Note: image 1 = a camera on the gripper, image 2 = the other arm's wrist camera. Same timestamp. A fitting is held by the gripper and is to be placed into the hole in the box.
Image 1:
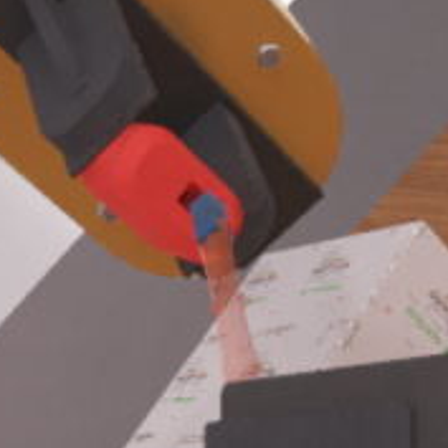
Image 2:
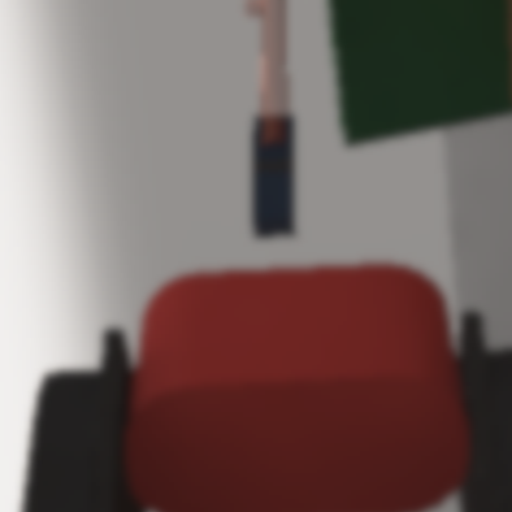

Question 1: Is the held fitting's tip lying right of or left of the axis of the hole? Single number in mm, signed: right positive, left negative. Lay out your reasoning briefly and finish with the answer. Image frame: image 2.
Tip at (274, 228), hole at (308, 322)
Gap along the axis ≈ 10.9 mm
Pushed straight in, it lands at (273, 305)
Its miss has a component of 34.2 px left
Scale that way ≈ 12.31 px/mm
Offset = 34.2 / 12.31 = 2.8 mm
Answer: -2.8
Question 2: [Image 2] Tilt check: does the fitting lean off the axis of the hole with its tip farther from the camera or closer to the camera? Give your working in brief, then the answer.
Tip at (274, 228)
10 mm back along its center line: (274, 127)
If it were straight, that would be at (274, 168)
The difference has a component of 49.9 px closer to the camera
At about 9.41 px/mm, that's 49.9 / 9.41 = 5.3 mm
Its tail end leans asin(5.3 / 10) = 32° that way, so its tip points farther from the camera
Answer: Farther
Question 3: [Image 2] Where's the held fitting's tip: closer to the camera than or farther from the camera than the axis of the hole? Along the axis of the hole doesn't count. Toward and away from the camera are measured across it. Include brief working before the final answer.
Image 2: tip at (274, 228), hole at (308, 322)
Image 1: tip at (207, 205), hole at (193, 199)
Let g be the gap along the axis, d the offset away from image 2's camera, and s the offset to the right in image 2
s ≈ -2.8 mm
In image 2 it looks 8.0 mm out along the axis: 0.6 g - 0.8 d - 0.01 s = 8.0
In image 1 it looks 2.3 mm out along the axis: 0.47 g + 0.38 d + 0.8 s = 2.3
Solving: g = 11.0 mm, d = -1.7 mm
Answer: Closer
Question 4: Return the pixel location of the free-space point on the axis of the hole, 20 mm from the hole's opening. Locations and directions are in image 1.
(256, 213)
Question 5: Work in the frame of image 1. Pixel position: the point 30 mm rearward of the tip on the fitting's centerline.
(231, 323)
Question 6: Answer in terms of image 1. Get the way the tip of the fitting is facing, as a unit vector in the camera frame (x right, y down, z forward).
[-0.16, -0.71, 0.69]
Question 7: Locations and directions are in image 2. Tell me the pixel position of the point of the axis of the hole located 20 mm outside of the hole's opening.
(304, 189)
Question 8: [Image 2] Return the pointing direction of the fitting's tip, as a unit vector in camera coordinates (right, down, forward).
[0.03, 0.81, -0.59]
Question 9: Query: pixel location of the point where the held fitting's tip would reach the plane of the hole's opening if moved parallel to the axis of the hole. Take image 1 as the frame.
(174, 197)
